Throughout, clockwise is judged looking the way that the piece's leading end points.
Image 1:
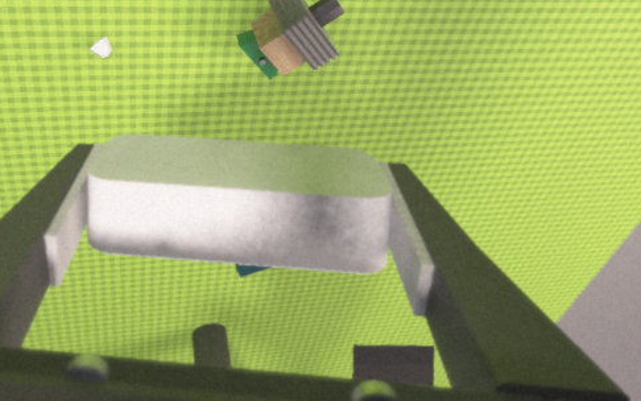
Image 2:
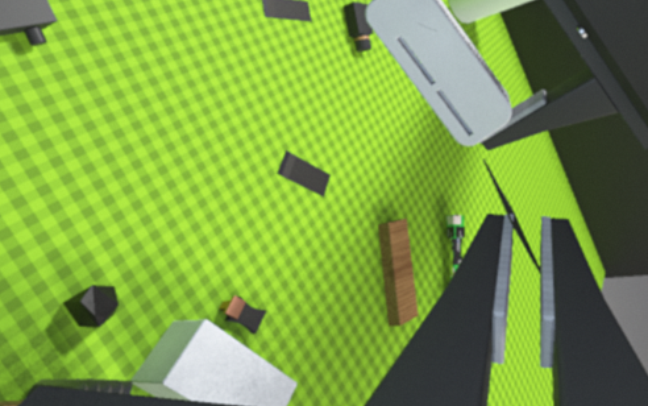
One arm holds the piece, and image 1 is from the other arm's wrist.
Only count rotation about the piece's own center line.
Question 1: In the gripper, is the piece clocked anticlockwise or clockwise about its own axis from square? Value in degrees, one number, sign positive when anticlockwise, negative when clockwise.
+30
